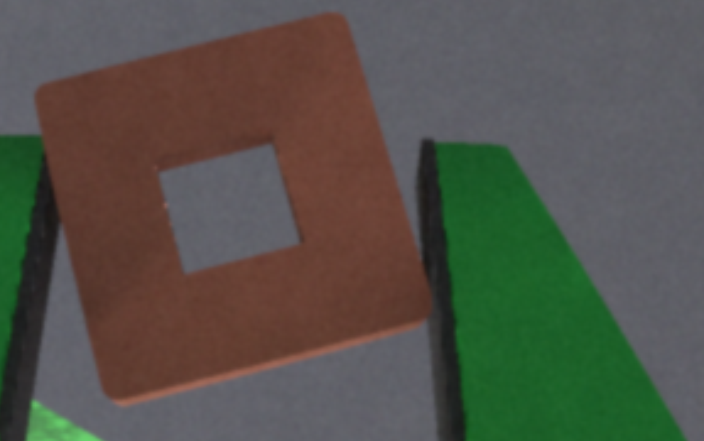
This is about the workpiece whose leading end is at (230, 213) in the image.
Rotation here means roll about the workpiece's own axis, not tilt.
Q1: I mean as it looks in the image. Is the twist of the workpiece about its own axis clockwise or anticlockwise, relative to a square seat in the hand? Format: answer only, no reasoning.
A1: anticlockwise
